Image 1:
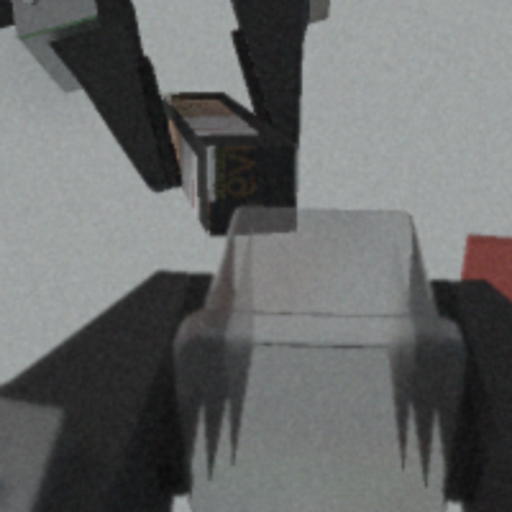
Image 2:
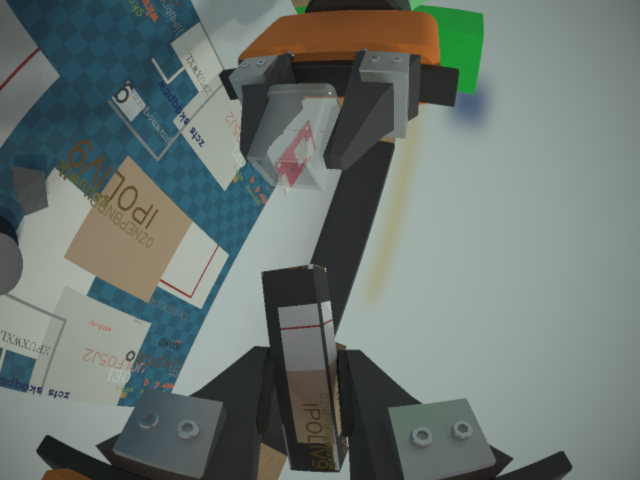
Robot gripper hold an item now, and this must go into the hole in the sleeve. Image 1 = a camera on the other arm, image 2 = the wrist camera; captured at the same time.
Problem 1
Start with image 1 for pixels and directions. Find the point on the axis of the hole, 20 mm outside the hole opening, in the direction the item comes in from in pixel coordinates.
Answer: (323, 221)
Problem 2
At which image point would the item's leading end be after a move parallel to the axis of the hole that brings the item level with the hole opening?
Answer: (230, 279)
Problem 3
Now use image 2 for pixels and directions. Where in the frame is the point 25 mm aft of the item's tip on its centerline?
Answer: (305, 353)
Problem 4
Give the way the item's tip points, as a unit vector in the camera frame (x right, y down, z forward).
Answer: [-0.12, -0.97, 0.20]
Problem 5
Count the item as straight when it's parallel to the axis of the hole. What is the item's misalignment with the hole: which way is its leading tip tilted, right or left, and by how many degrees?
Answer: Left, 20 degrees
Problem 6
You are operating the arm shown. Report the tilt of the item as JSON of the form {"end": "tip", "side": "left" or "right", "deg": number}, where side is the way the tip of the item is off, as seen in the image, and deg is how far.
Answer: {"end": "tip", "side": "left", "deg": 20}
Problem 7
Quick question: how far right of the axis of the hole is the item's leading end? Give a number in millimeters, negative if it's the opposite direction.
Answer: 10
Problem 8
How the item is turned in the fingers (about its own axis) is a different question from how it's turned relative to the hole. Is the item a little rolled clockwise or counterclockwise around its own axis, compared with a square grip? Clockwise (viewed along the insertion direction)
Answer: counterclockwise
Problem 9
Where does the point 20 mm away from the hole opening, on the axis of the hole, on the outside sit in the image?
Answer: (269, 231)
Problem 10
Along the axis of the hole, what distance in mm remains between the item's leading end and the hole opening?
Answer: 30 mm
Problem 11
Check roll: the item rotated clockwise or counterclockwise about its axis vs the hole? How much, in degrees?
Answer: 1 degree counterclockwise
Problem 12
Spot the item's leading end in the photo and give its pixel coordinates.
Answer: (295, 269)
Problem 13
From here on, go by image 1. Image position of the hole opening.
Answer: (321, 285)
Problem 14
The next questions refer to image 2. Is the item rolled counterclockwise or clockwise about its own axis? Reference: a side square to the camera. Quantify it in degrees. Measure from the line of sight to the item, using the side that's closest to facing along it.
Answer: 19 degrees counterclockwise
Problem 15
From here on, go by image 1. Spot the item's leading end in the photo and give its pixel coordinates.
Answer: (253, 191)
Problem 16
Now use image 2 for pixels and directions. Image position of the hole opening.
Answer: (286, 175)
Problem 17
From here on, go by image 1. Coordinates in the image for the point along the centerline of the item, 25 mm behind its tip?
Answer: (223, 157)
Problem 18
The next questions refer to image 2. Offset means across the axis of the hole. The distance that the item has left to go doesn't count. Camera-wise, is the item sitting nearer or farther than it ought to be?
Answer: nearer
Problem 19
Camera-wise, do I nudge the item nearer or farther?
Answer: farther
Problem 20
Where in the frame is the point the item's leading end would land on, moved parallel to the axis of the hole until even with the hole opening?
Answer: (318, 177)
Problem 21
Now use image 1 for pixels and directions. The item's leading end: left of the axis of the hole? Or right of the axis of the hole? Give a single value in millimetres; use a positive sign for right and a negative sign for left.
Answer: -11
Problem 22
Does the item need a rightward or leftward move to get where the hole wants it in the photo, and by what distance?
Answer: Rightward, 11 mm
